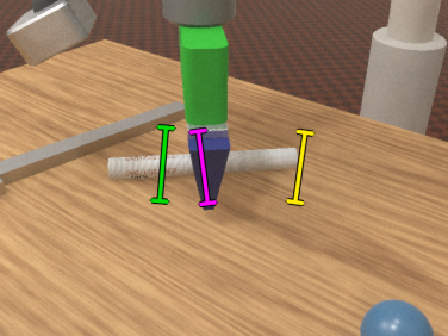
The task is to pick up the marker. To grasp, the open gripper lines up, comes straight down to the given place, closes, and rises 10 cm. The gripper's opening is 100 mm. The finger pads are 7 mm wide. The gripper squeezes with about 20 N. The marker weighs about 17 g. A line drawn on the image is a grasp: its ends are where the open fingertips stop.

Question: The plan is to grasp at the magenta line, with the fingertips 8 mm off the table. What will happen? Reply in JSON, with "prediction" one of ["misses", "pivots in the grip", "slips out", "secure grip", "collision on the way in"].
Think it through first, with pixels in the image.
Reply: Open fingertips: (198, 131) and (207, 203)
Way in: clear.
The fingers overlap it by 9 mm from their tips.
Width at the pads: 15 mm
Once gripped, the pads press on it head-on.
Weight: about 17 g
Center of mass: (205, 163), 2 mm horizontally from the middle of where it's gripped
The pads can hold that.
Answer: {"prediction": "secure grip"}
